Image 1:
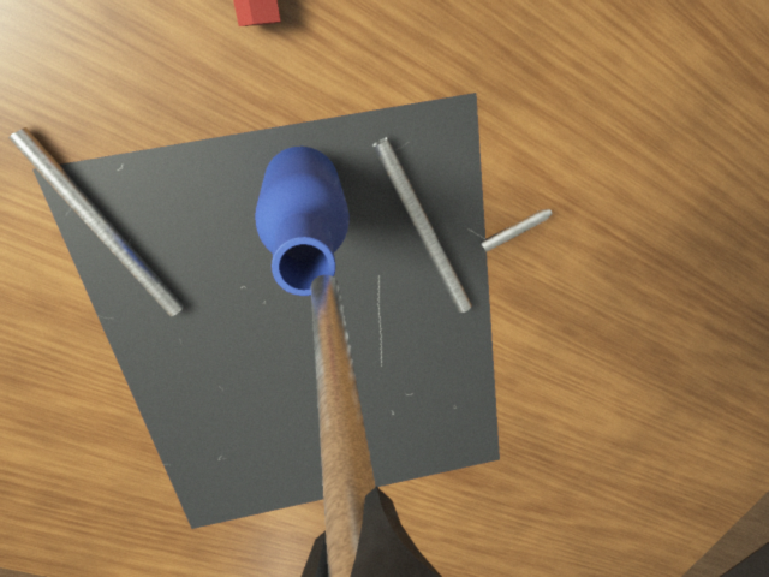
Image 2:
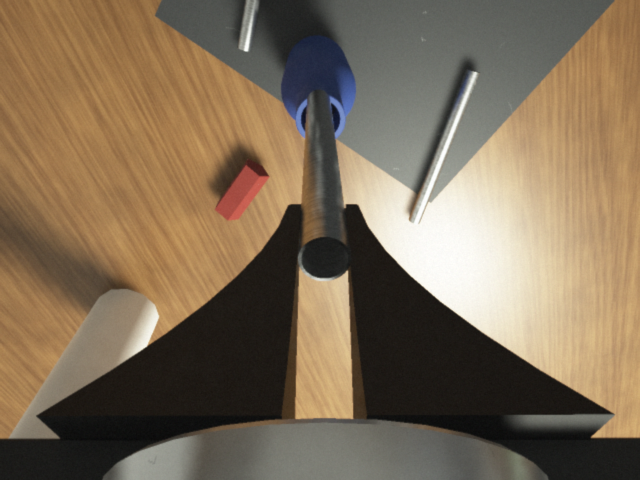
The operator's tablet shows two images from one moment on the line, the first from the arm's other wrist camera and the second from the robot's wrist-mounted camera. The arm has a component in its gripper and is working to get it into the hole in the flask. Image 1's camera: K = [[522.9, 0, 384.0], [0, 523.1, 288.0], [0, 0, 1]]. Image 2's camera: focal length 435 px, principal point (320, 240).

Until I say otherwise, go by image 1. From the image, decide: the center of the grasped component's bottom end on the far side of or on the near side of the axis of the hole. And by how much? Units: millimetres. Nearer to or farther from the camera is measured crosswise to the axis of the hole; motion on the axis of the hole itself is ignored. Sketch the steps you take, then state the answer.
Image 1: leading end at (324, 287), hole at (304, 267)
Image 2: leading end at (318, 101), hole at (320, 119)
Let g be the gap along the axis, d the offset away from image 1's camera, and s the offset to the right in image 1
s ≈ 7.2 mm
In image 1 it looks 7.7 mm out along the axis: 0.38 g + 0.92 d - 0.04 s = 7.7
In image 2 it looks -7.8 mm out along the axis: 0.27 g - 0.66 d - 0.7 s = -7.8
Solving: g = 5.5 mm, d = 6.4 mm
=> far side, 6.4 mm
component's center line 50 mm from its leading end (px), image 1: (333, 359)
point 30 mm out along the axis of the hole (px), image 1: (305, 303)
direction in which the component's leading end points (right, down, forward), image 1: [-0.15, -0.41, 0.90]
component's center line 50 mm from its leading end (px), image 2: (320, 137)
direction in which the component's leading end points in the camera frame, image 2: [-0.01, -0.52, 0.86]
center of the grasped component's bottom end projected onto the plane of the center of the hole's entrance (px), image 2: (318, 98)
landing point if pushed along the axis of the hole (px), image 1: (324, 281)
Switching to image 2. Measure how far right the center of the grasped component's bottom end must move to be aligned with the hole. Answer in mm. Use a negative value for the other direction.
+0.9
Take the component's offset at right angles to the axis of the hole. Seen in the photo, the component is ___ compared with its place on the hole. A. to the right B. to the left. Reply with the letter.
B
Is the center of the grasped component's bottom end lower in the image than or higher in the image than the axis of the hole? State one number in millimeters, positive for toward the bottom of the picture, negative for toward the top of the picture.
-9.6
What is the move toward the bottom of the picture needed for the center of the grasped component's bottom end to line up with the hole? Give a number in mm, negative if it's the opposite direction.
+9.6
